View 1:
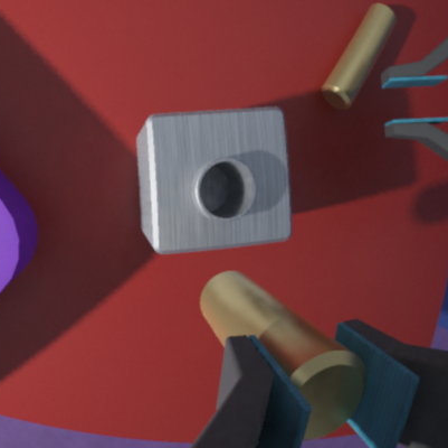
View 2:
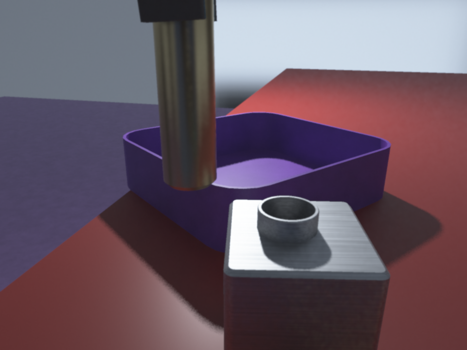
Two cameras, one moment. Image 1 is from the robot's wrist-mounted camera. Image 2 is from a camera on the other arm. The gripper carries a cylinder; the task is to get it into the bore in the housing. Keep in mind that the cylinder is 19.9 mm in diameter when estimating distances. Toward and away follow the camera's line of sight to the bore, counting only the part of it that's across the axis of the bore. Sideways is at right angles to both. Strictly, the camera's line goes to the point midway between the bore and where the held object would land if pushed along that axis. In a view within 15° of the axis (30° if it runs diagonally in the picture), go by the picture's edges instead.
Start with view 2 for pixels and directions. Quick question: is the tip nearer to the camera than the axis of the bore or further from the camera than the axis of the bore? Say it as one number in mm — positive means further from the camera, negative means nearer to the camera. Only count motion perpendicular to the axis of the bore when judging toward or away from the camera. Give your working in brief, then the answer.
View 2: tip at (190, 182), bore at (288, 207)
View 1: tip at (227, 297), bore at (227, 189)
Let g be the gap along the axis, d the offset away from view 2's camera, and s the offset to the right in view 2
s ≈ -36.7 mm
In view 2 it looks 6.7 mm out along the axis: 0.91 g + 0.42 d + 0.06 s = 6.7
In view 1 it looks 4.3 mm out along the axis: 0.28 g - 0.95 d - 0.15 s = 4.3
Solving: g = 8.1 mm, d = 3.7 mm
Answer: 3.7

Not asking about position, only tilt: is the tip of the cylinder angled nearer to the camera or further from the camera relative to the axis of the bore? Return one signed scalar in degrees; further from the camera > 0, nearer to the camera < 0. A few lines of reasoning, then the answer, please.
If it were straight, the cylinder would be seen about 68° from end-on
It's seen about 69° from end-on
Its back end leans 69 - 68 = 1° further from the camera, so its tip points nearer to the camera
Answer: -1
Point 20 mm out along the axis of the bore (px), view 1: (244, 190)
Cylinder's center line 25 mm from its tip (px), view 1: (249, 321)
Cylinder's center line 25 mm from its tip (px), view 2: (187, 117)
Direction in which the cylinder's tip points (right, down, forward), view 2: [0.00, 0.94, 0.35]
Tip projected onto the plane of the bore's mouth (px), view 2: (191, 202)
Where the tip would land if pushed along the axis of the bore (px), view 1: (221, 291)
